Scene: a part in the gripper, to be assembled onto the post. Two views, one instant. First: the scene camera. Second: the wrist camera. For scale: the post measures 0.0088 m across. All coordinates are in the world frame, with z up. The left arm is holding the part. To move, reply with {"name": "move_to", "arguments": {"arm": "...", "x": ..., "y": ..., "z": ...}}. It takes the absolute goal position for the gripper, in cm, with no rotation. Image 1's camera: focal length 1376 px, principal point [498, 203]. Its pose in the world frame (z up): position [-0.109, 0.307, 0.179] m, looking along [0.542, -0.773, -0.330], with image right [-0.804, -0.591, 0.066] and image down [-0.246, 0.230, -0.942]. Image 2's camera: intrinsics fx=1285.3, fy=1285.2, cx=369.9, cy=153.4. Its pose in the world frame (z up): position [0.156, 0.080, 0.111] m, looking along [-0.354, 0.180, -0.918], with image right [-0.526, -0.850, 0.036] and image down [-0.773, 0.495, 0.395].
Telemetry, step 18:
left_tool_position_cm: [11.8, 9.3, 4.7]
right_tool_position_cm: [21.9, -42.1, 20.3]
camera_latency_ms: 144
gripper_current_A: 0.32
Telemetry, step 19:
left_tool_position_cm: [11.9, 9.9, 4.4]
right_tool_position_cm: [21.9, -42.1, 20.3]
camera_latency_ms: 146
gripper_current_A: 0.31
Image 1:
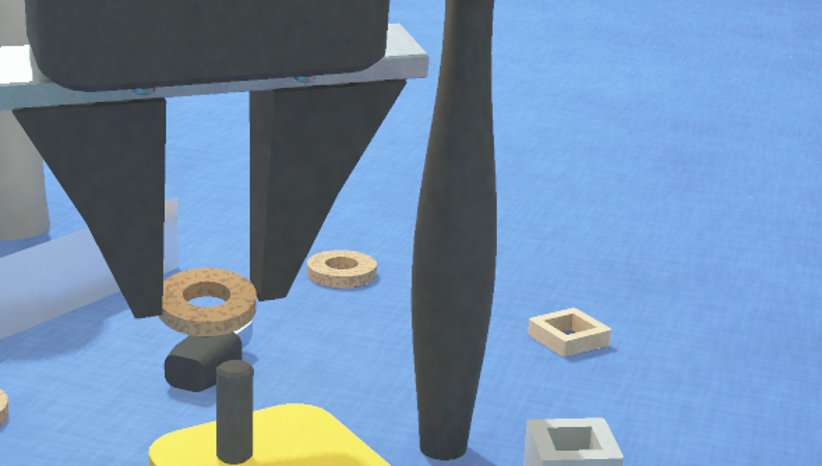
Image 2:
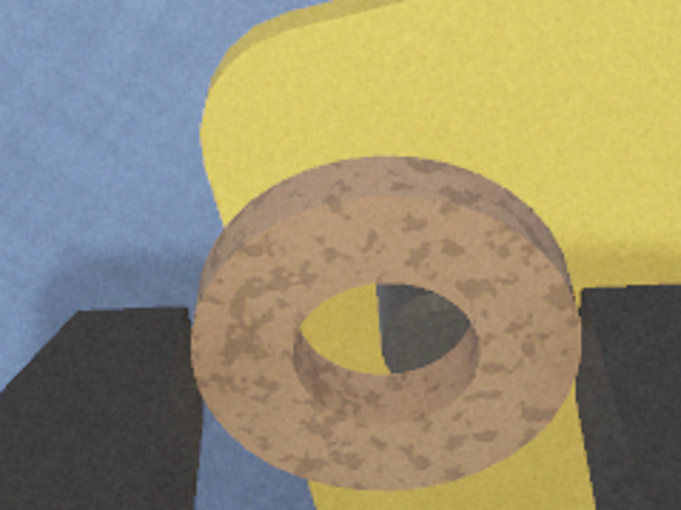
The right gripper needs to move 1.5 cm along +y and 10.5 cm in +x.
{"name": "move_to", "arguments": {"arm": "right", "x": 32.4, "y": -40.6, "z": 20.3}}

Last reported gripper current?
0.31 A
